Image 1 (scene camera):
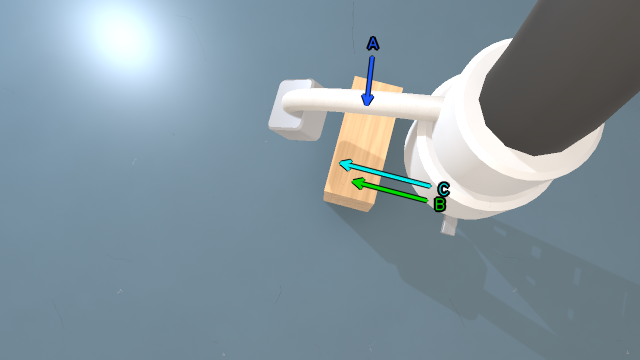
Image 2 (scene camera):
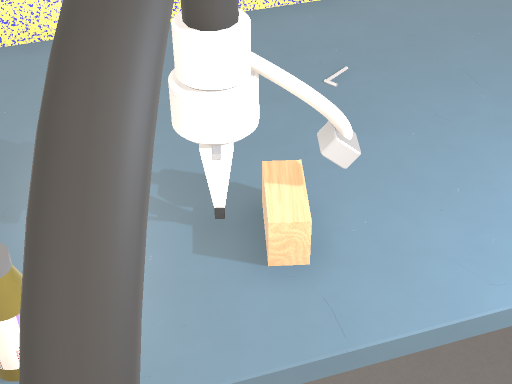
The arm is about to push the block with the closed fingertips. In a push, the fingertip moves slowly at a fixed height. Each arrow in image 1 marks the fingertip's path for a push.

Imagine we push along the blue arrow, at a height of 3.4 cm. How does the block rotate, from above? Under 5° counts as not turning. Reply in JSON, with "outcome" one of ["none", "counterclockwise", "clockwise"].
{"outcome": "none"}
